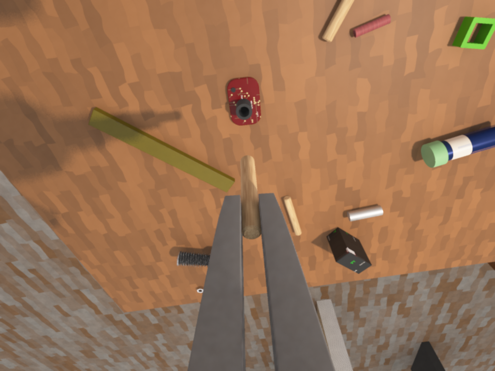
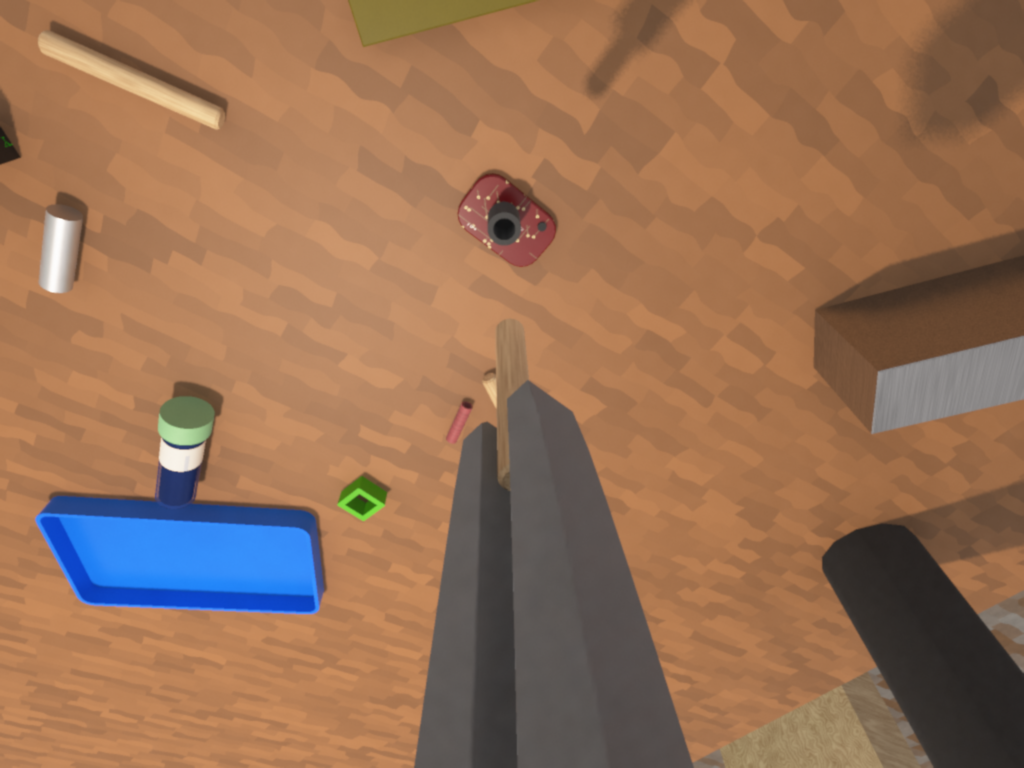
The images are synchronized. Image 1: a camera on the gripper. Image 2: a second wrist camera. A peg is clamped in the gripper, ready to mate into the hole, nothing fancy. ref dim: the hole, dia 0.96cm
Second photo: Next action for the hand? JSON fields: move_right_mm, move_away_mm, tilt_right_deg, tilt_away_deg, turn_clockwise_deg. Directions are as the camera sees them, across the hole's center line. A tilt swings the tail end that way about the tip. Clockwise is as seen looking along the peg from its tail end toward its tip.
{"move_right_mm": 0.2, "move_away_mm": -0.1, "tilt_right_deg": 0, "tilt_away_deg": 0, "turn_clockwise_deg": 0}
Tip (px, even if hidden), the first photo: (247, 160)
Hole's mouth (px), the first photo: (244, 111)
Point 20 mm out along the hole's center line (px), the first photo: (244, 120)
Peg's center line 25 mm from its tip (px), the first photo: (248, 183)
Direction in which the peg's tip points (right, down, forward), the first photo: [-0.03, -0.58, 0.82]
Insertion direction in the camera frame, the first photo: [-0.03, -0.58, 0.82]
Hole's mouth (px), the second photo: (504, 229)
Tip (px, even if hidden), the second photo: (509, 329)
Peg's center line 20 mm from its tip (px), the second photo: (511, 366)
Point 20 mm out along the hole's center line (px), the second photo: (505, 246)
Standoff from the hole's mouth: 8.57 cm
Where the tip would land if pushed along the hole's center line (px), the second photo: (503, 229)
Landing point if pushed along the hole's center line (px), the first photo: (244, 111)
